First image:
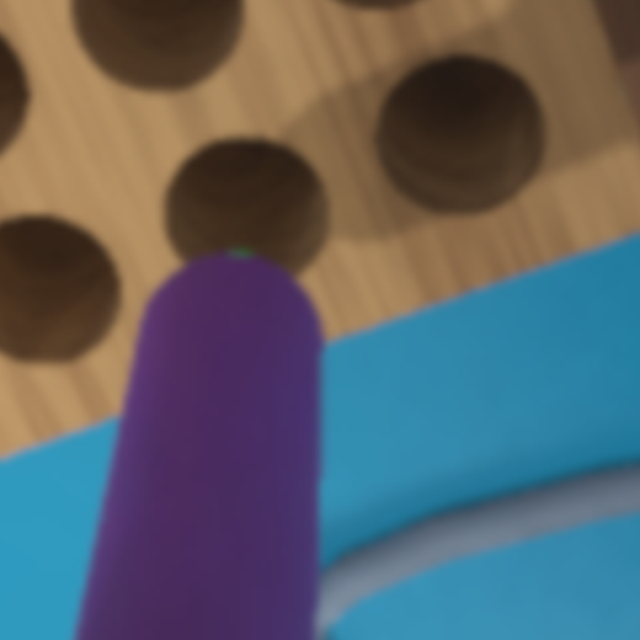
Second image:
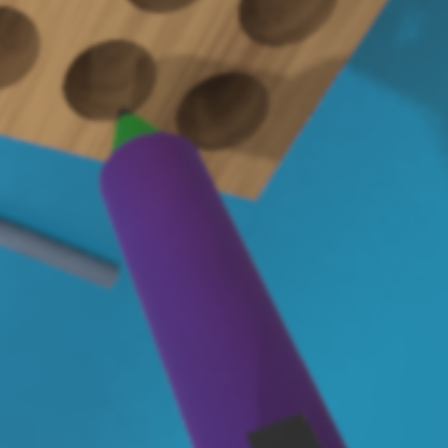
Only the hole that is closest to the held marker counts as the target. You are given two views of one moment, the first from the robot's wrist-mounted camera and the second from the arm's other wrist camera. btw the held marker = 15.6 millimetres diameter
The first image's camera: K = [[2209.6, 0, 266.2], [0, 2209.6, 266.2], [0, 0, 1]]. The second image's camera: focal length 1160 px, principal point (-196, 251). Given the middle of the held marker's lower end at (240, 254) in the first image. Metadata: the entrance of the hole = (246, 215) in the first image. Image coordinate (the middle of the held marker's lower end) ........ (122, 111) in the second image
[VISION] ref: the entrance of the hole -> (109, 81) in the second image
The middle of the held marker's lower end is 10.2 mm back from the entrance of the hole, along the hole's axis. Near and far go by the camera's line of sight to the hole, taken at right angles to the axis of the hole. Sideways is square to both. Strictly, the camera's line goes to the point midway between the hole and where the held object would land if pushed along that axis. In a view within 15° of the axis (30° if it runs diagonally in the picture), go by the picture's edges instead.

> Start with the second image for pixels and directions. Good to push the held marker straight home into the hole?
Yes. It's lined up and straight, so push it straight in.

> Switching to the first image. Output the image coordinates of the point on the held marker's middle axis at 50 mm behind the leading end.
(210, 523)

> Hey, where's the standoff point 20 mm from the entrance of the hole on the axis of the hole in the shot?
(237, 298)

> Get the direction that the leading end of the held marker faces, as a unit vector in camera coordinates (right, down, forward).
[0.03, -0.38, 0.92]

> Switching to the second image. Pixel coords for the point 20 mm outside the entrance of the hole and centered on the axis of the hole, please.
(136, 144)

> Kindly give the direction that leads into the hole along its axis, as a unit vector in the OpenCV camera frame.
[-0.01, -0.61, 0.79]

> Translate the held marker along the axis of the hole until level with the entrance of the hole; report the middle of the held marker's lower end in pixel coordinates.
(109, 80)

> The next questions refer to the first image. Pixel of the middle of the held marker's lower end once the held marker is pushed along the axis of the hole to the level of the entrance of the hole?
(245, 214)
